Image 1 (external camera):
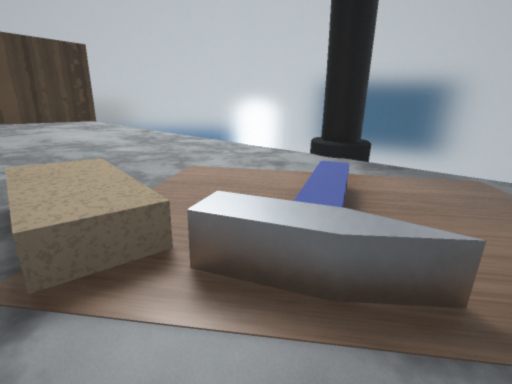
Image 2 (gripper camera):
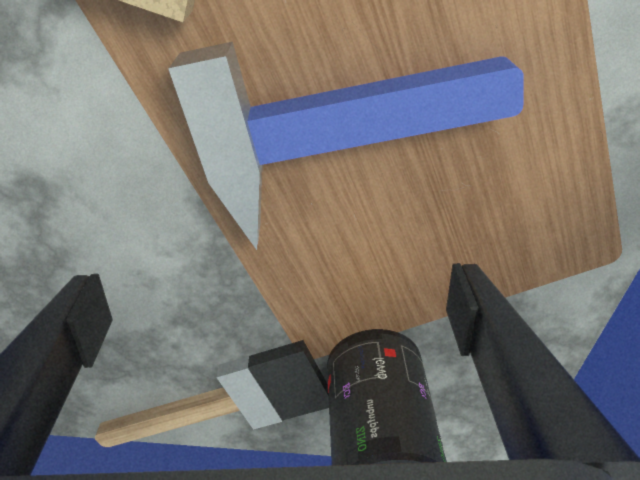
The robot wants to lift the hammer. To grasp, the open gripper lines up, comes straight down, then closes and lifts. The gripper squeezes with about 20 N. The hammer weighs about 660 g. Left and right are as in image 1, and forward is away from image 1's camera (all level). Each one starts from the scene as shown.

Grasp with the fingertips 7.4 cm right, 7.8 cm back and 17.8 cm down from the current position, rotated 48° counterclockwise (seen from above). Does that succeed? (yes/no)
no

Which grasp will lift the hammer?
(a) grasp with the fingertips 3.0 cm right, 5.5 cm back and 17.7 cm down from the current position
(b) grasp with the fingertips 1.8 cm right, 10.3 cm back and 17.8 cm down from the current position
(a)
